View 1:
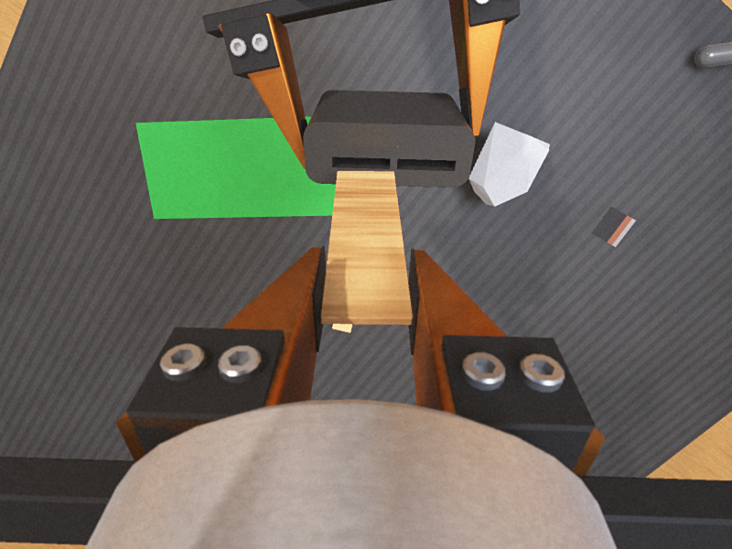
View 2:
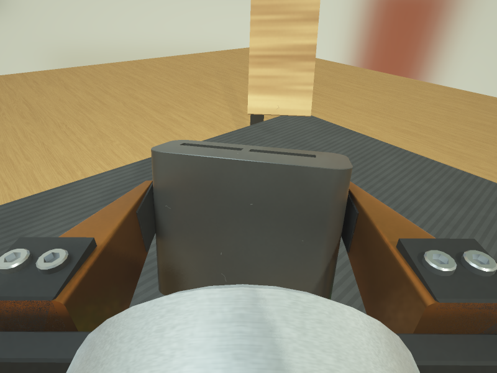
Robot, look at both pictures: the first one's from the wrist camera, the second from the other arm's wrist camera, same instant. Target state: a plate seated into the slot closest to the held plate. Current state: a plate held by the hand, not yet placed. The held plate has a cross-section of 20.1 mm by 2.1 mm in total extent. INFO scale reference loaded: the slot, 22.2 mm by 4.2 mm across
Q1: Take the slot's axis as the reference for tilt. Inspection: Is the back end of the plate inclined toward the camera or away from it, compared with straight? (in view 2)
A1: The back end is inclined 3° away from the camera.

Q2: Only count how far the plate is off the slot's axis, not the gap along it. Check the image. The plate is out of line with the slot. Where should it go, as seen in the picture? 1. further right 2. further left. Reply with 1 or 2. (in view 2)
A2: 1
